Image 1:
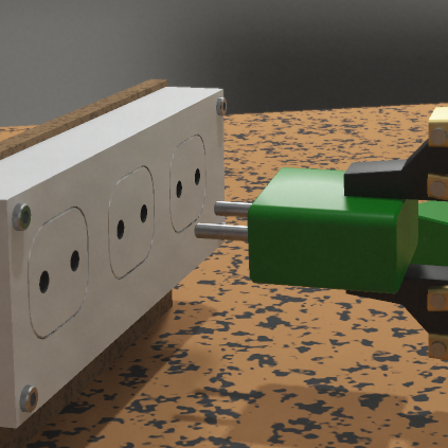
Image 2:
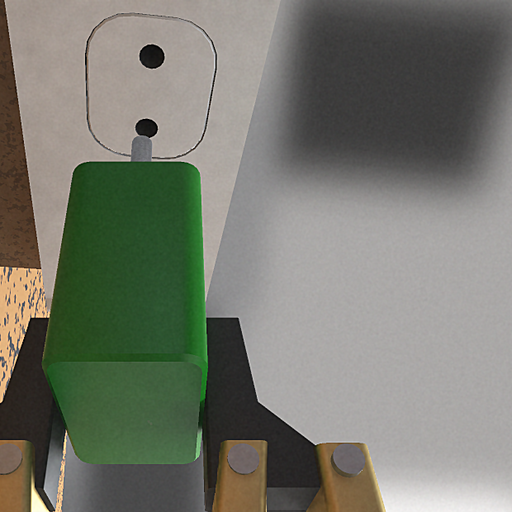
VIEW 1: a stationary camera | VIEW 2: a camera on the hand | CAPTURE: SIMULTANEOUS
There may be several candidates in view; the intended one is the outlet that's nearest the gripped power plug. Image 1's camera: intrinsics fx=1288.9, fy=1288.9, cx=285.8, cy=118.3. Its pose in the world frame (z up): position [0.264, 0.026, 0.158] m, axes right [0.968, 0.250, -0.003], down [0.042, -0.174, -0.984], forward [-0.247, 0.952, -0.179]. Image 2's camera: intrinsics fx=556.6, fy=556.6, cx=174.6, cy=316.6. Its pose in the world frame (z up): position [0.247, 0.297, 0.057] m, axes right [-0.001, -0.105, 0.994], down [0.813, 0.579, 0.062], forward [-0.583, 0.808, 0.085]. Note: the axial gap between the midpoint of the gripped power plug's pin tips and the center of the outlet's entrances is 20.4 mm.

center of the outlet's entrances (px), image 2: (149, 94)
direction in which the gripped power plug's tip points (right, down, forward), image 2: [0.00, -0.81, 0.58]
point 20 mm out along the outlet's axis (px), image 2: (146, 147)

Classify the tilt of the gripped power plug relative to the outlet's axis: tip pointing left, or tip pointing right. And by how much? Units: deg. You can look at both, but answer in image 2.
0°
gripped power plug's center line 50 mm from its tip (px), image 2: (134, 364)
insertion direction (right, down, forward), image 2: [0.00, -0.81, 0.58]

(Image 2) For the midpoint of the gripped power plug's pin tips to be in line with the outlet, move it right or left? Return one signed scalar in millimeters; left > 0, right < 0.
-0.2
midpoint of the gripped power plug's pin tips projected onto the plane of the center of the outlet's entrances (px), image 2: (146, 122)

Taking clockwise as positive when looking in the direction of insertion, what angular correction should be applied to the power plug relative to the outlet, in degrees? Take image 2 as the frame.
6°
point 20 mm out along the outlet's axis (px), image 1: (196, 225)

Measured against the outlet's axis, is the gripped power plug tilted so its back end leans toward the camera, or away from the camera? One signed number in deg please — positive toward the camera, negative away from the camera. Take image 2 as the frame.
0
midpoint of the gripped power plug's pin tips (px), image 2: (144, 177)
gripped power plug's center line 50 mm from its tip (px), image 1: (370, 229)
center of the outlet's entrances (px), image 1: (132, 221)
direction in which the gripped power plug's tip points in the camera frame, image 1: [-0.97, -0.04, 0.25]
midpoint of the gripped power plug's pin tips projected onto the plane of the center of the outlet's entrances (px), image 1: (141, 215)

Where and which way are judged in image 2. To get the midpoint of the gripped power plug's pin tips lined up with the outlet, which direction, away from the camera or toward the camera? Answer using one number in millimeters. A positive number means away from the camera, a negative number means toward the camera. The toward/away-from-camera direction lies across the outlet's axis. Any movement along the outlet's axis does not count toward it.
-7.9

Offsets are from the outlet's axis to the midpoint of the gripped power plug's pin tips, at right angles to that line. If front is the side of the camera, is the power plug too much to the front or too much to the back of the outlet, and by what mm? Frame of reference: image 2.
Too much to the back, 7.9 mm.
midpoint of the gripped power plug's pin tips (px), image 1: (206, 219)

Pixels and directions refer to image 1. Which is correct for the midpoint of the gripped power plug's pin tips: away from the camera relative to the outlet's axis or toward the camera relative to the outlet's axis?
away

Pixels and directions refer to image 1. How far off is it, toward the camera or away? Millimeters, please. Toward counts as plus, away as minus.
-7.6 mm
